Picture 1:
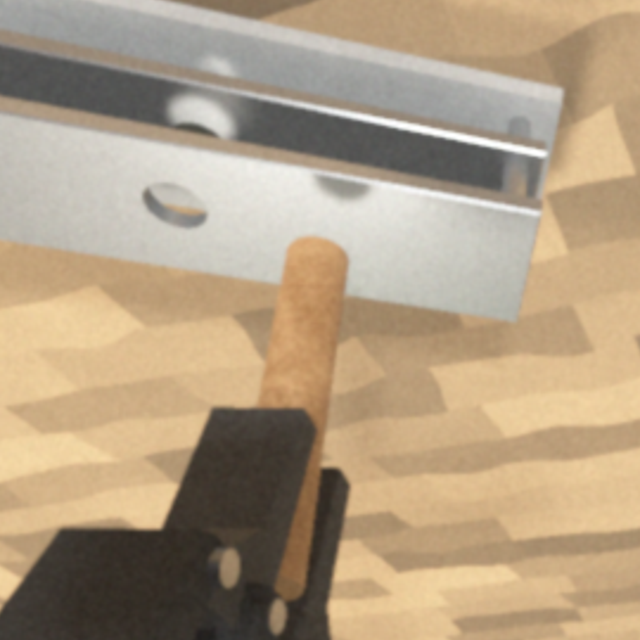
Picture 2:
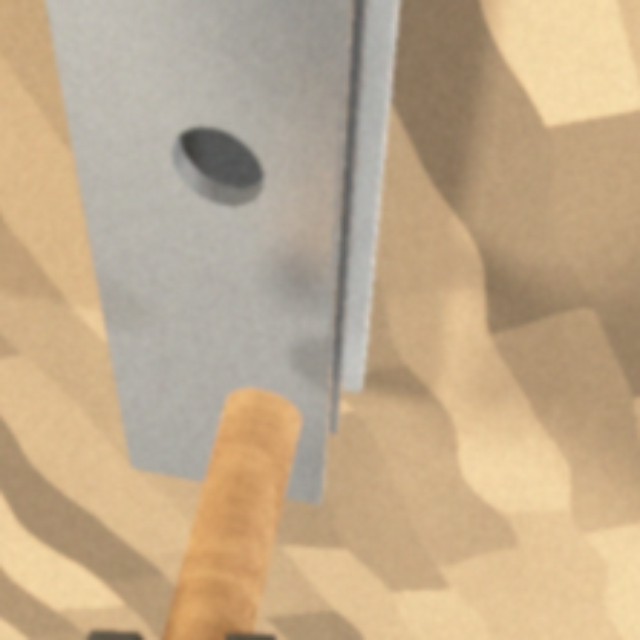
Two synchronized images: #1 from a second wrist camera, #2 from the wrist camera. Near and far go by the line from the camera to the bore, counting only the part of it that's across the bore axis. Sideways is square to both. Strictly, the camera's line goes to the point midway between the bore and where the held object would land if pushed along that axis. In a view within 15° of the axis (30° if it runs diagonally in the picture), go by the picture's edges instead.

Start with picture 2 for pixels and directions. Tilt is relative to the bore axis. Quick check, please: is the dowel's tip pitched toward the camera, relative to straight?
Yes
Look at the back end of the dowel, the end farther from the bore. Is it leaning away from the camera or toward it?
Away
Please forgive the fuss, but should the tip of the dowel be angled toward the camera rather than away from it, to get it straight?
No
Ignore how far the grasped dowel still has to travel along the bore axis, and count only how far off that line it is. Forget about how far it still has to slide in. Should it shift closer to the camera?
Yes
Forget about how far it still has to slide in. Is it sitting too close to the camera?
No
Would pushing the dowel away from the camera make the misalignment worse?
Yes
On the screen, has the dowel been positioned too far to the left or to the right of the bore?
It has been positioned too far to the right.
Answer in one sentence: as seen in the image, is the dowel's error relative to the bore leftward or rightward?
Its error is rightward.
